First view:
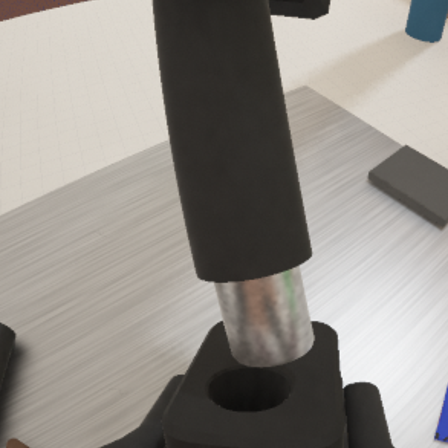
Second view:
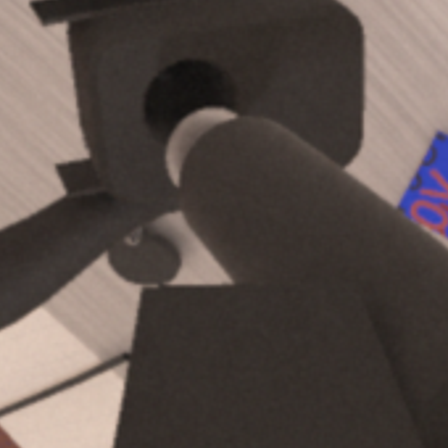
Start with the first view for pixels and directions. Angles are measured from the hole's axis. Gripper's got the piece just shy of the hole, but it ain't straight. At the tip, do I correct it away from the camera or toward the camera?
Away
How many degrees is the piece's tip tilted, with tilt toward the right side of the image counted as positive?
10°
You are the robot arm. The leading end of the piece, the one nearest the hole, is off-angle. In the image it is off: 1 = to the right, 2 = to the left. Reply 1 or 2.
1
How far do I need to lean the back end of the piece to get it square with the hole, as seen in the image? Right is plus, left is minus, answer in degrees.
10°
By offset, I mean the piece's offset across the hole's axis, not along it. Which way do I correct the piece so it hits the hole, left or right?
left
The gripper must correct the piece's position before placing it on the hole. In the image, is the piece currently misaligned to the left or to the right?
To the right
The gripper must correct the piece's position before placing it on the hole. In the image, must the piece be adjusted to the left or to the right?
To the left
